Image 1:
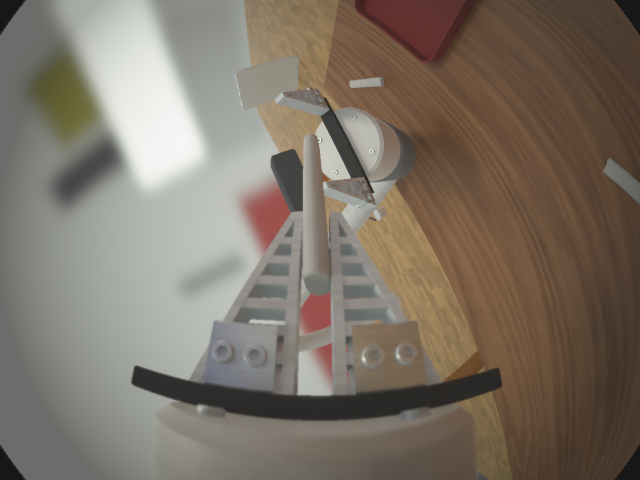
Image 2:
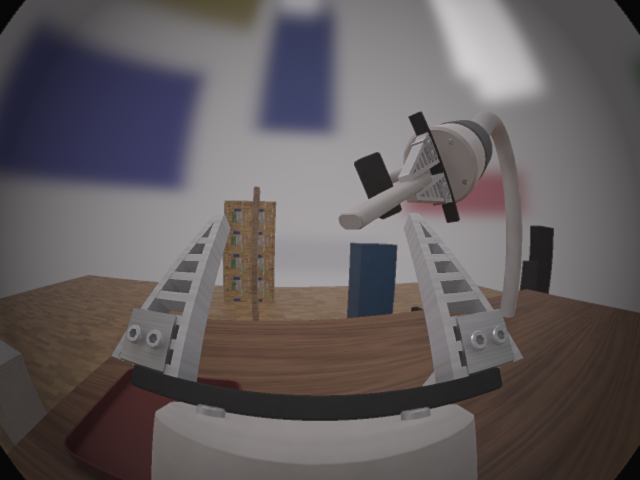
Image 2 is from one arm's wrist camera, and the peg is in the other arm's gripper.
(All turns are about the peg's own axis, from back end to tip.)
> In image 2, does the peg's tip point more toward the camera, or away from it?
Toward

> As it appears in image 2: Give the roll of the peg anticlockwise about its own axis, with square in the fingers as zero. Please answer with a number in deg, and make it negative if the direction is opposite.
-8
